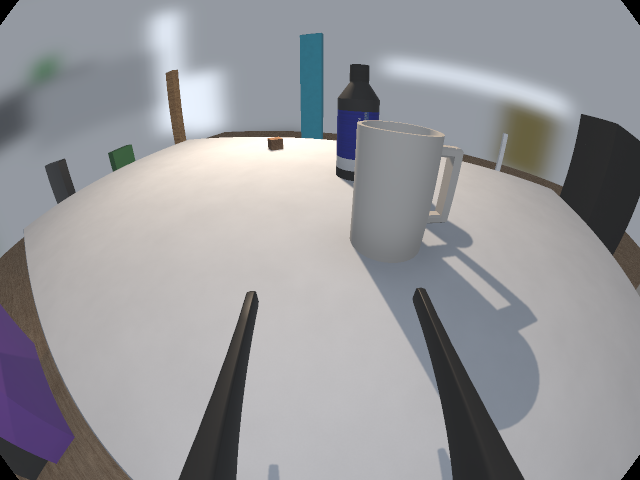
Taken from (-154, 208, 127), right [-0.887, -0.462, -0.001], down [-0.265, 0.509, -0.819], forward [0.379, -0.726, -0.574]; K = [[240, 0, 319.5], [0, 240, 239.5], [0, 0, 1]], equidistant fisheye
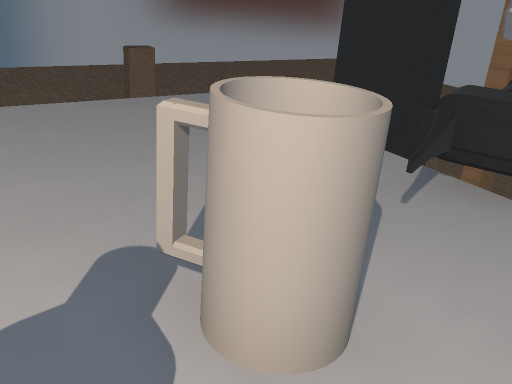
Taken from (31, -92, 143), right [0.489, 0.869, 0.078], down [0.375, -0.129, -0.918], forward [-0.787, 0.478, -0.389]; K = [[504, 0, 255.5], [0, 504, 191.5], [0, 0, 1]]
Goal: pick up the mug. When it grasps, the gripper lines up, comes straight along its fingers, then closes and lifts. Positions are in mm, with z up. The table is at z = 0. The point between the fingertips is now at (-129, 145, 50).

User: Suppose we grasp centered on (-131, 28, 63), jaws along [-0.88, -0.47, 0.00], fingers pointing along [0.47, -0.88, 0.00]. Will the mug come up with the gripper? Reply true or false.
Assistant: true
